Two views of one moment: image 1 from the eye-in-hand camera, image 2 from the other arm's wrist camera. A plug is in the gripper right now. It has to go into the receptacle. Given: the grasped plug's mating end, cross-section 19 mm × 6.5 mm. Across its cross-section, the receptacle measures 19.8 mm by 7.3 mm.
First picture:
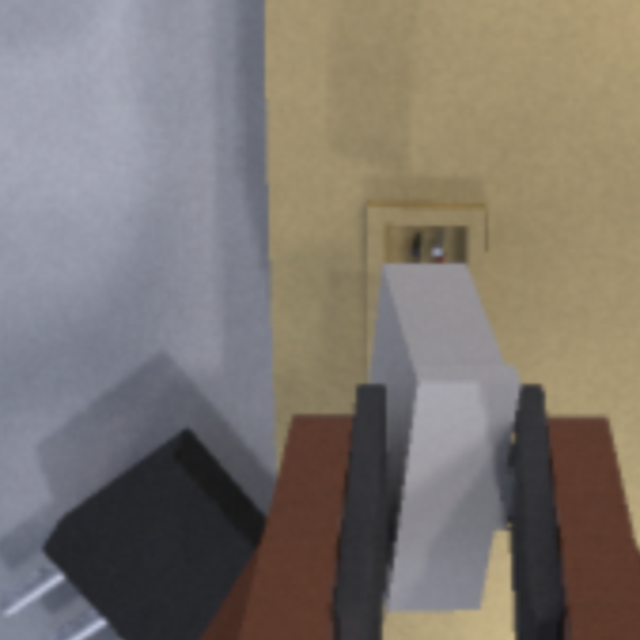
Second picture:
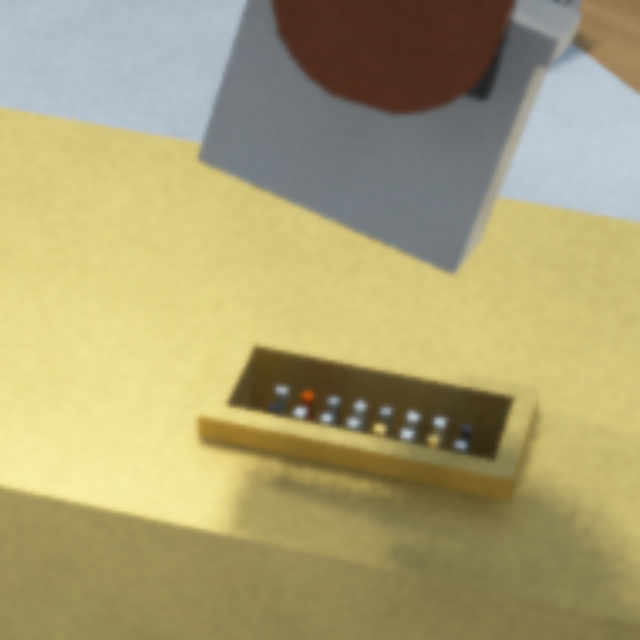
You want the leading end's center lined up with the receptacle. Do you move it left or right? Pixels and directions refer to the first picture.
right
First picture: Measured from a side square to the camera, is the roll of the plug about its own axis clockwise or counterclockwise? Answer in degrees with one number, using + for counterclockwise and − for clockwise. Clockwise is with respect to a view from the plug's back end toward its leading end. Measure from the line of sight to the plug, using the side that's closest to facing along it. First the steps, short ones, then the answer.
Across its leading end, its midline runs from (369, 365) to (450, 365)
Square to the camera, that would run from (370, 377) to (449, 354)
So it's rolled about 20° clockwise
Answer: -20
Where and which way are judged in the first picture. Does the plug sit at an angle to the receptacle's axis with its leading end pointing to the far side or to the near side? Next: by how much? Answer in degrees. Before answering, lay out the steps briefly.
Leading end at (410, 365)
10 mm back along its center line: (432, 439)
If it were straight, that would be at (401, 413)
The difference has a component of 22.3 px to the far side
At about 12.42 px/mm, that's 22.3 / 12.42 = 1.8 mm
Its back end leans asin(1.8 / 10) = 10° that way, so its leading end points to the near side
Answer: 10° to the near side
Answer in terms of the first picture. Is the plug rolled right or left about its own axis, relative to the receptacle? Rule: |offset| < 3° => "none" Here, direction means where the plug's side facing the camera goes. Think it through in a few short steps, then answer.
Across its leading end, its midline runs from (369, 365) to (450, 365)
Matched to the receptacle, that would run from (369, 368) to (450, 362)
So it's rolled about 6° right
Answer: right
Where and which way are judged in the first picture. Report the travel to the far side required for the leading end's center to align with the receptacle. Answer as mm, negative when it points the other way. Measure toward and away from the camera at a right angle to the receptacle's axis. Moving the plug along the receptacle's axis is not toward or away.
2.9
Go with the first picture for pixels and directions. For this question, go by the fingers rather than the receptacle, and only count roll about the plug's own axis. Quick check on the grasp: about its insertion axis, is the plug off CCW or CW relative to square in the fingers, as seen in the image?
CW
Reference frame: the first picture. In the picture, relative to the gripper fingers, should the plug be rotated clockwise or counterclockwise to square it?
It should be rotated counterclockwise.
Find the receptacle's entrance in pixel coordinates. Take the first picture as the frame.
(425, 331)
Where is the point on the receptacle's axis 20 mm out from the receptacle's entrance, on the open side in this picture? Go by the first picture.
(410, 415)
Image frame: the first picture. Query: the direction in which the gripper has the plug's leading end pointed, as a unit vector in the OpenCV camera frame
[-0.16, -0.49, 0.86]
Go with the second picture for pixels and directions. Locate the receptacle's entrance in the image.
(370, 401)
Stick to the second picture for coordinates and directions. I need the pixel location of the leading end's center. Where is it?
(338, 204)
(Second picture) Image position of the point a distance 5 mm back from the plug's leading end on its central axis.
(361, 139)
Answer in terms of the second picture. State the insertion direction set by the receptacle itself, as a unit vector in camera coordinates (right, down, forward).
[-0.04, 0.79, 0.61]
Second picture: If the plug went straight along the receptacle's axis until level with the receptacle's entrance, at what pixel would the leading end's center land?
(330, 395)
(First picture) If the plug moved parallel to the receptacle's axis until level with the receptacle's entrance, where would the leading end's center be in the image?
(423, 299)
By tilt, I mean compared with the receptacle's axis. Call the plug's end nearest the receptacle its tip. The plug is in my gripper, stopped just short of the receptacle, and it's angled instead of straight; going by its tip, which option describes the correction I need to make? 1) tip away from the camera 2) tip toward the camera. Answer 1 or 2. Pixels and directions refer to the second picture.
1
